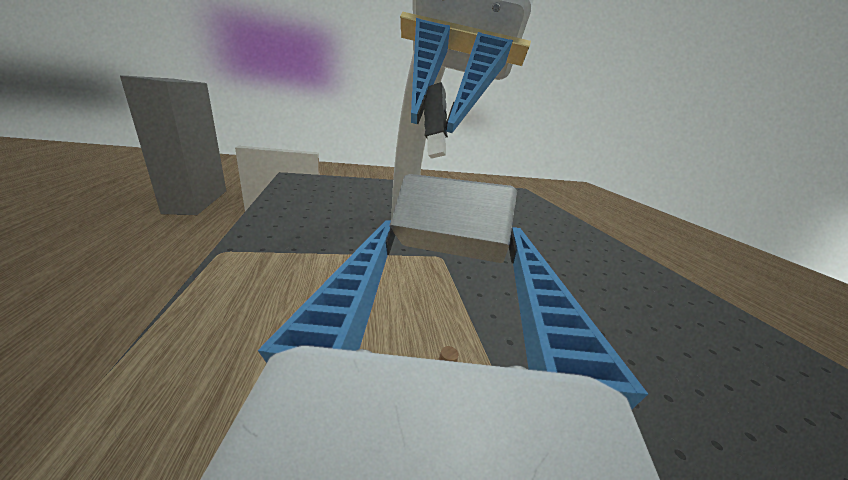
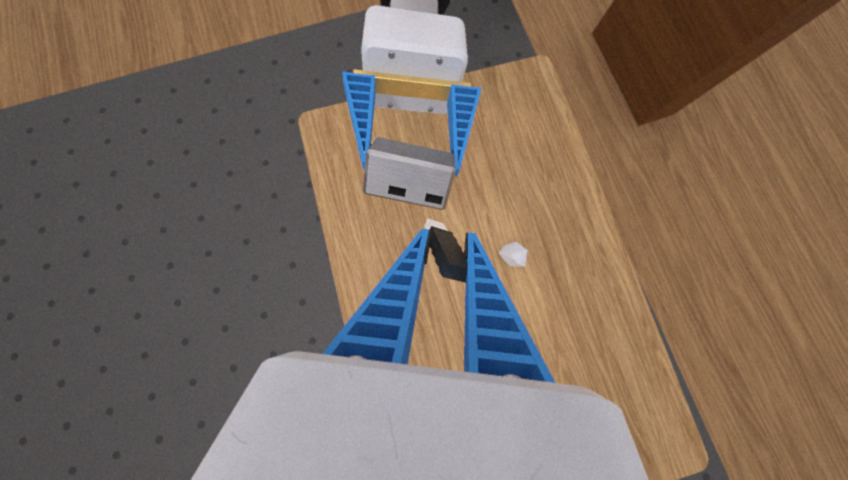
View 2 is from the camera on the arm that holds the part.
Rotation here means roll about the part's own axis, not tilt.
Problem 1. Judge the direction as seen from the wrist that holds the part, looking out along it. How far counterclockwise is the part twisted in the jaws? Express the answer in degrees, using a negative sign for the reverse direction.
-22
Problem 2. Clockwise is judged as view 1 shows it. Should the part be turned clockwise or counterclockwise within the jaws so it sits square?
Clockwise
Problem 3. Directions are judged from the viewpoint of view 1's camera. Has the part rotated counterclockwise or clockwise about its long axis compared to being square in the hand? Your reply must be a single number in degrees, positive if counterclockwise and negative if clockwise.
+22
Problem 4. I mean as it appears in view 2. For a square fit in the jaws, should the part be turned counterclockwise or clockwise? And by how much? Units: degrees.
Counterclockwise, 22°
